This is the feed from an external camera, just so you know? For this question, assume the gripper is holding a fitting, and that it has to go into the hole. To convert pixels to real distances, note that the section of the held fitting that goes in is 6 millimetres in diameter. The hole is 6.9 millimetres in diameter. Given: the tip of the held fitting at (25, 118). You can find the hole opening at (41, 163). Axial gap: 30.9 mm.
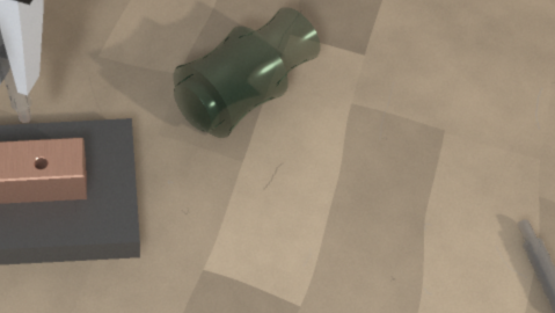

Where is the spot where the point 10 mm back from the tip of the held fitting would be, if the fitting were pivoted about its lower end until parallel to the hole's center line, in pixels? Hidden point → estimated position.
(23, 105)
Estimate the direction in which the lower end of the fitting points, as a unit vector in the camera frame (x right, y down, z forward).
[0.09, 0.68, 0.73]
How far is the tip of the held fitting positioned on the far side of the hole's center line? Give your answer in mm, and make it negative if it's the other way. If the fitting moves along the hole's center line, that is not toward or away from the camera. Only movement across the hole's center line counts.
6.2
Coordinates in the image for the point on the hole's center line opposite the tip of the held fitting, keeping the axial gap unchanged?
(34, 127)
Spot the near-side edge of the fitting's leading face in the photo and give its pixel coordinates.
(26, 122)
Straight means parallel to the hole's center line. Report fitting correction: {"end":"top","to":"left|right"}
{"end":"top","to":"right"}
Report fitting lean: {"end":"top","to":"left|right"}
{"end":"top","to":"left"}
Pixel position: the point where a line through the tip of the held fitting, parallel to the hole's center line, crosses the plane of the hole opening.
(32, 154)
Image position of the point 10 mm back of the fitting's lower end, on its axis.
(22, 105)
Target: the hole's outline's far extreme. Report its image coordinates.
(40, 157)
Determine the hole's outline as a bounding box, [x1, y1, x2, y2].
[34, 157, 47, 169]
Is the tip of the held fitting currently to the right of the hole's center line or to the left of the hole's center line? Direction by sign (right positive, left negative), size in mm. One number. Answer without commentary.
-3.7
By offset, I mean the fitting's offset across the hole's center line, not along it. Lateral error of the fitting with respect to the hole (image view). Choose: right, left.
Left
